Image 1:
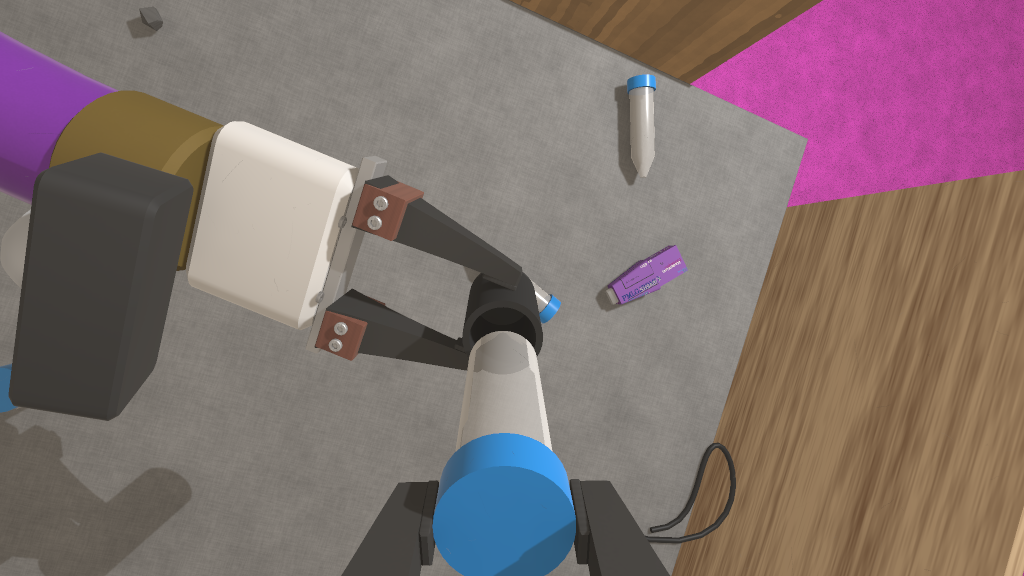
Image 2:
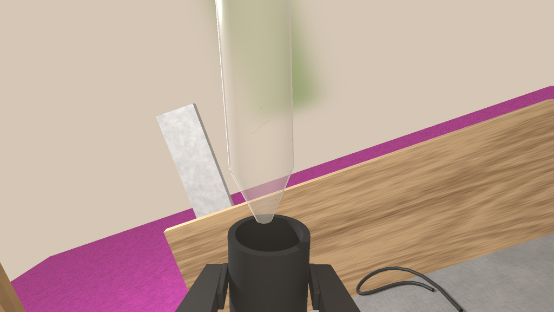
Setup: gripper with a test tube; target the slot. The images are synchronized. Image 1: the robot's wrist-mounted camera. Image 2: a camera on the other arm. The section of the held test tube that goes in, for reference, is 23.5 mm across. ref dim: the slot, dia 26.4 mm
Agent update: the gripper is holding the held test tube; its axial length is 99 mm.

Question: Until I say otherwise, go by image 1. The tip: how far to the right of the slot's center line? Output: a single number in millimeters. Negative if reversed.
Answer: 0
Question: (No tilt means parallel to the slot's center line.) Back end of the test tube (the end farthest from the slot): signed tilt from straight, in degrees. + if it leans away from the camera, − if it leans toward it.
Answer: -3°
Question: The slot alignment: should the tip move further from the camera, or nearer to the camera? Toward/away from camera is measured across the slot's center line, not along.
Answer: further
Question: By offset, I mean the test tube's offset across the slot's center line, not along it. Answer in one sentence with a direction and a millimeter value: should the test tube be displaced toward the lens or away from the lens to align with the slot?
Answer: It should be displaced 2 mm away from the lens.
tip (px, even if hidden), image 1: (502, 339)
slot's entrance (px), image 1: (502, 338)
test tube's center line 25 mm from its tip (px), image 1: (503, 367)
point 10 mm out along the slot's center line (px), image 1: (502, 349)
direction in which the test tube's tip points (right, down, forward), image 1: [0.00, -0.26, 0.96]
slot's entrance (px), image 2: (269, 232)
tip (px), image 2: (264, 219)
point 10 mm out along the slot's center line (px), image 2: (269, 208)
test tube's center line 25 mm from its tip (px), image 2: (261, 156)
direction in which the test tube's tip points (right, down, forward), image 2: [0.04, 0.97, 0.24]
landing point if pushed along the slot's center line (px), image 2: (264, 233)
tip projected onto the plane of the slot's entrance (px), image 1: (502, 333)
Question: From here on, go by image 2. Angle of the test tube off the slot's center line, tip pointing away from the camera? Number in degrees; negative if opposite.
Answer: 1
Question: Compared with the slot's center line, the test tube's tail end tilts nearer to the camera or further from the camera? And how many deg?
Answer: 1° nearer
